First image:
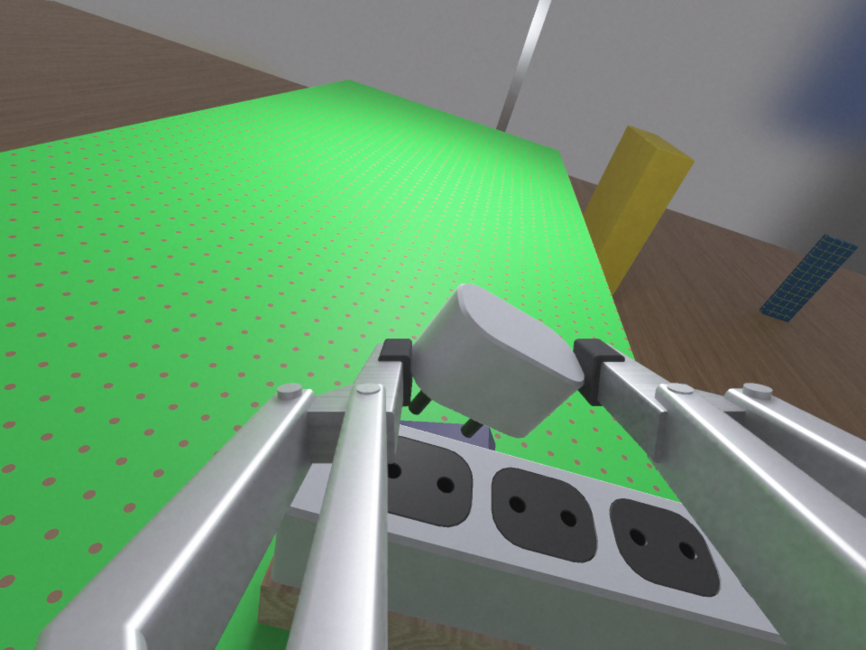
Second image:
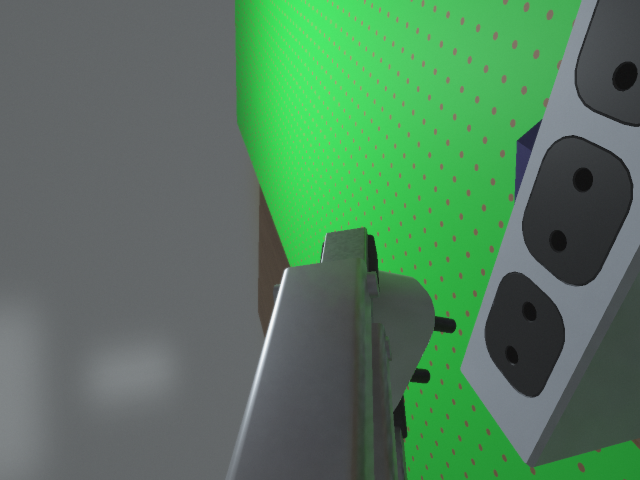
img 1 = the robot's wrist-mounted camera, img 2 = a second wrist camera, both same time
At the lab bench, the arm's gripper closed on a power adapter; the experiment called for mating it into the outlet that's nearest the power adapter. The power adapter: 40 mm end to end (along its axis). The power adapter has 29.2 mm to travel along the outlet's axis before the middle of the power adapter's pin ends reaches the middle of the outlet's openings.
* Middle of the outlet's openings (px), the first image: (419, 477)
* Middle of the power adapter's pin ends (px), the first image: (440, 421)
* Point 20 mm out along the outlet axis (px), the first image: (434, 440)
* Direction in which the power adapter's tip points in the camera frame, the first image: [-0.55, 0.70, 0.46]
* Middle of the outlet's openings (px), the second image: (520, 334)
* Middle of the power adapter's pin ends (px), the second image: (439, 351)
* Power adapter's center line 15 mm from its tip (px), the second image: (397, 346)
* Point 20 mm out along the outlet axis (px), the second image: (465, 344)
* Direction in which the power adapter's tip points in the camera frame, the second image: [0.91, 0.20, 0.36]
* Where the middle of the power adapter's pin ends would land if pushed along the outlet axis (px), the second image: (519, 337)
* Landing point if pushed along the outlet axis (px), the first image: (416, 477)

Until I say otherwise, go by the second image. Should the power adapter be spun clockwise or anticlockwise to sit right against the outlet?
clockwise

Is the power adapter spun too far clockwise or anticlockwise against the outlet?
anticlockwise

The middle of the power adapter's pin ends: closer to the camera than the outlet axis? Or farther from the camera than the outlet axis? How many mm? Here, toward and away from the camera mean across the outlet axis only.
Farther, 1 mm

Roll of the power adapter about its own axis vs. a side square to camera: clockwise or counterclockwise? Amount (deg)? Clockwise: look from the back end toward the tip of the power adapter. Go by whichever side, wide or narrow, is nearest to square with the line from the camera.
Clockwise, 33°

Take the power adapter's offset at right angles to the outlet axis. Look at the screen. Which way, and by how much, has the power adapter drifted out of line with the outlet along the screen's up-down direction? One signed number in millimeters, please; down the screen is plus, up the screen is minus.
+1 mm

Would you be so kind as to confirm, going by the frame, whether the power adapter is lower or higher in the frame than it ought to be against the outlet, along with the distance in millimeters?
Lower, 1 mm

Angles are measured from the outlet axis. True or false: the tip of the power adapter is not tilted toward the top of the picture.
True

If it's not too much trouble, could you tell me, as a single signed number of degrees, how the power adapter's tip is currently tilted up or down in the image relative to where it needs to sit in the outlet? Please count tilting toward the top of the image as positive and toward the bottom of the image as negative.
-14°

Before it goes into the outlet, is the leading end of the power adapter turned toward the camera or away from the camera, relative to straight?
away

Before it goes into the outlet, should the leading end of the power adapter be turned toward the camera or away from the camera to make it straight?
toward
